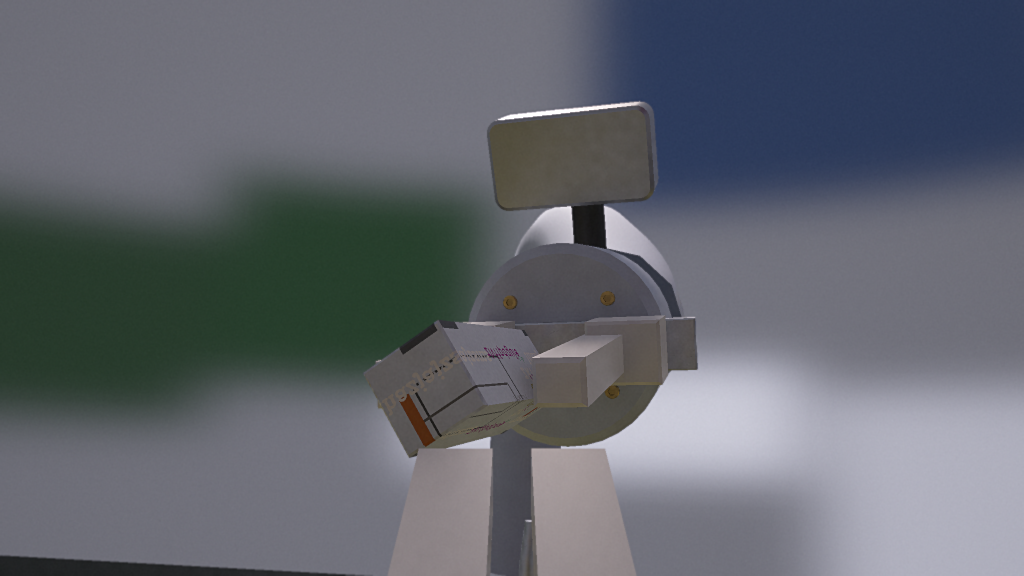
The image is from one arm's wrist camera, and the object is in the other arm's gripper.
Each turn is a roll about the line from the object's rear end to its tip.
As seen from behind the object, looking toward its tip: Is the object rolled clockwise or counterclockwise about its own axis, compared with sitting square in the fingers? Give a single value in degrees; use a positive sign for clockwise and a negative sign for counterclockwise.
31
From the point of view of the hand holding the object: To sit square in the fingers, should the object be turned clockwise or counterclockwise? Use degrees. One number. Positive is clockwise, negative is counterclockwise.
-31
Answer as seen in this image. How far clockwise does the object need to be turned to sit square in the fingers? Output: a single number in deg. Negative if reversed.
31
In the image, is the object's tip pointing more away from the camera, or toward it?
toward
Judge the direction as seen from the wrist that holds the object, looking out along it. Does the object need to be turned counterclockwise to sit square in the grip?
yes
